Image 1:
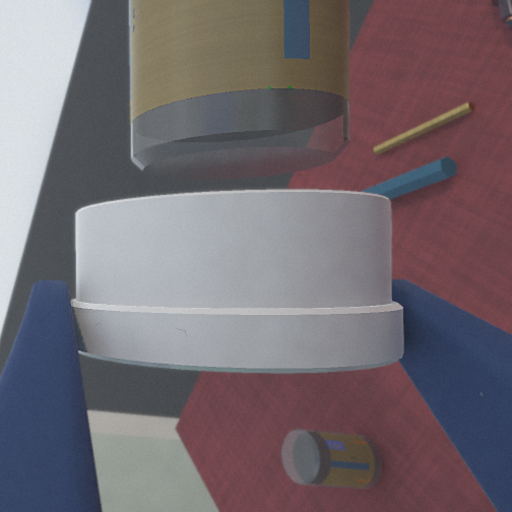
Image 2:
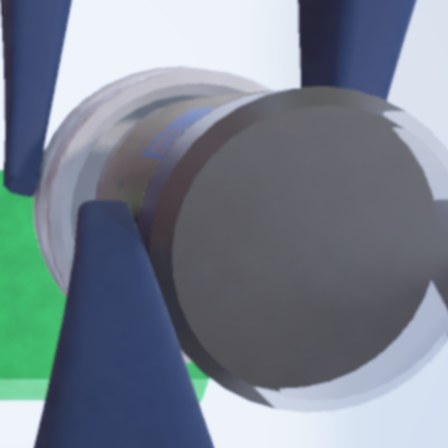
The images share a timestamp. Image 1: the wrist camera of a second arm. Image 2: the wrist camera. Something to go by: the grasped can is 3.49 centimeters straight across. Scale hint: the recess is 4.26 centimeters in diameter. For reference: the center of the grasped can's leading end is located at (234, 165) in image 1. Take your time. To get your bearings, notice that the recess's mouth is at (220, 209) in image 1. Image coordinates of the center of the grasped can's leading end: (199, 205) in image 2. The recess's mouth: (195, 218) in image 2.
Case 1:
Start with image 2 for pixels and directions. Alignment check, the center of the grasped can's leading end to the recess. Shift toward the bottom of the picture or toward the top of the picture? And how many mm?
Down, 2.8 mm
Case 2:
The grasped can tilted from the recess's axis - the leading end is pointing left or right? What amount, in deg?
Left, 0.4 degrees
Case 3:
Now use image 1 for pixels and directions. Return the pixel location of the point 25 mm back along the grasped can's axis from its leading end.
(232, 20)
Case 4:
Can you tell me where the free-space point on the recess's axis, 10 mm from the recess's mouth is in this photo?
(220, 152)
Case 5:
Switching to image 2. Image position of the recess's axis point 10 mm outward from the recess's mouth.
(209, 224)
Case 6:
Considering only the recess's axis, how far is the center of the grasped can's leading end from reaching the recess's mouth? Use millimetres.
7.2 mm
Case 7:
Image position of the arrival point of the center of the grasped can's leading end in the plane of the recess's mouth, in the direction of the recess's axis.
(189, 201)
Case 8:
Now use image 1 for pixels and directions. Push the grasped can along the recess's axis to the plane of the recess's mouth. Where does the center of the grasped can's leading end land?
(234, 207)
